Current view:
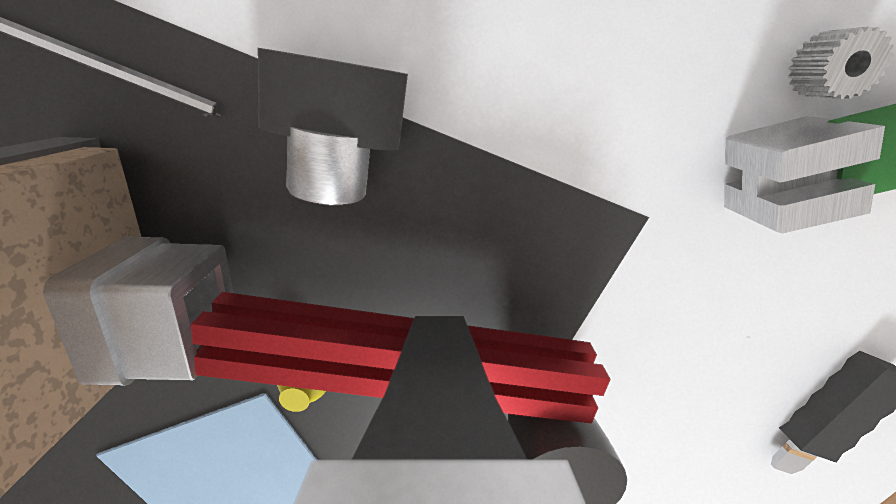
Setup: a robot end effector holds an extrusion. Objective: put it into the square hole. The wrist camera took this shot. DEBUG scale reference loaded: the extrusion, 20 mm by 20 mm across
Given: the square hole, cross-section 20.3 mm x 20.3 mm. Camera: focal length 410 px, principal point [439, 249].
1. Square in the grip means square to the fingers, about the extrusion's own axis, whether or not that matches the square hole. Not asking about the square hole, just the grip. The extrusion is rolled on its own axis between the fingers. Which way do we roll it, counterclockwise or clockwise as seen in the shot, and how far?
Clockwise, 11°

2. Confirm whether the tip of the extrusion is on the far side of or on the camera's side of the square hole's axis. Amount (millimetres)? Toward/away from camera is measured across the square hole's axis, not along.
Camera's side, 1.0 mm

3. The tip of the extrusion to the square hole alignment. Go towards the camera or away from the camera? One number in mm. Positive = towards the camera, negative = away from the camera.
-1.0

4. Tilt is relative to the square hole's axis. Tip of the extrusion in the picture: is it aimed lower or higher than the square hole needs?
higher

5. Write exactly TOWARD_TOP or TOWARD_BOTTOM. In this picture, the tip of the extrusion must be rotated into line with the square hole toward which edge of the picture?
TOWARD_BOTTOM

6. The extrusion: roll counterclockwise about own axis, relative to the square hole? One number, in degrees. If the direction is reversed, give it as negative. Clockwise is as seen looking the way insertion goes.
0

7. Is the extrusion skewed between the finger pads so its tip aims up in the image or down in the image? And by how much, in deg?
Up, 9 deg

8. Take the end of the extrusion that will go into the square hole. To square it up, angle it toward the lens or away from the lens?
Away from the lens

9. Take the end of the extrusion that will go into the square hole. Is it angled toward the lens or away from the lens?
Toward the lens
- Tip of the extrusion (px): [209, 331]
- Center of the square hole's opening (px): [209, 308]
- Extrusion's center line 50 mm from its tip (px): [357, 351]
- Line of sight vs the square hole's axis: 63 deg
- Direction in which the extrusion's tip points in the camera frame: [-0.99, -0.15, -0.07]
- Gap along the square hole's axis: 1.5 mm
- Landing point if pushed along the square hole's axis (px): [204, 331]
